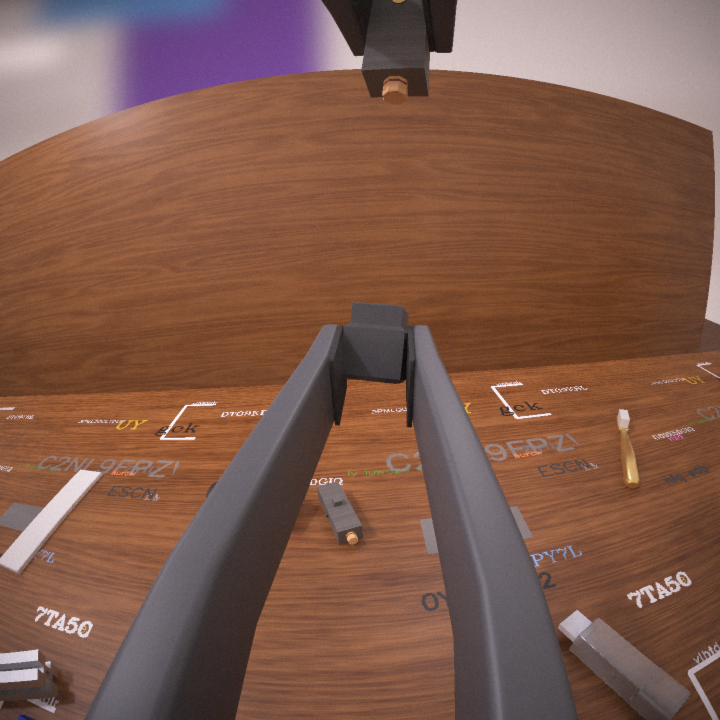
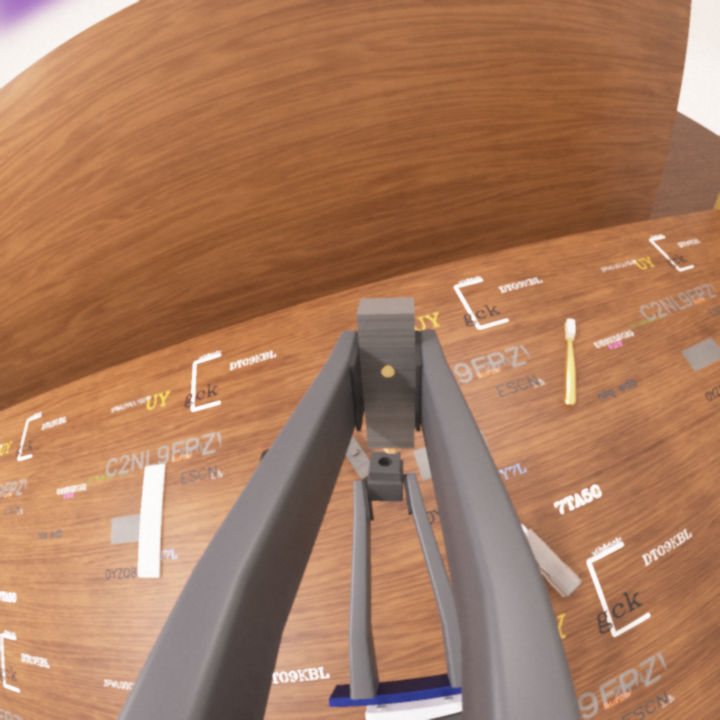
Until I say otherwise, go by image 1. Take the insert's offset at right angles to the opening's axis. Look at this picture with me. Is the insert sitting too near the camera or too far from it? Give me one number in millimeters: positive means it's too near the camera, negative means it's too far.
+42.7 mm

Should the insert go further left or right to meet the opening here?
right

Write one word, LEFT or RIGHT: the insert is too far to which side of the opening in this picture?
LEFT

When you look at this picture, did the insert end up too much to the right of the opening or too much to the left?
left
